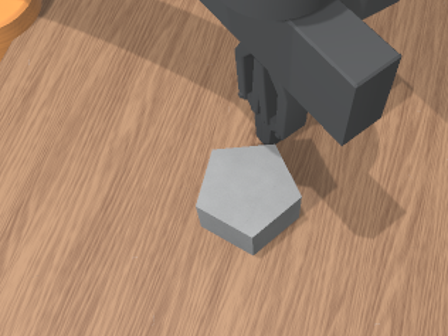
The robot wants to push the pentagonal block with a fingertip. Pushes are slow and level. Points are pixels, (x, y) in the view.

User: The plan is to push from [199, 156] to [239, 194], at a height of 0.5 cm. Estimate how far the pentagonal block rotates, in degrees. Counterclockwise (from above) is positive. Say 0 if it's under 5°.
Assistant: 0
